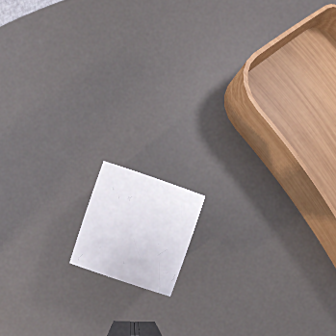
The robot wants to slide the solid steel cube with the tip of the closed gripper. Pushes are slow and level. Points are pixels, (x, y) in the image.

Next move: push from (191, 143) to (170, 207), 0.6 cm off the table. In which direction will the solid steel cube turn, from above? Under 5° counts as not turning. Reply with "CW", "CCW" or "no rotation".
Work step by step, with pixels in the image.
In the image, it goes mostly down.
The center of mass is at (136, 227).
The push's line passes right of the center of mass.
Pushing down, right of the center of mass, turns it clockwise.
Answer: CW
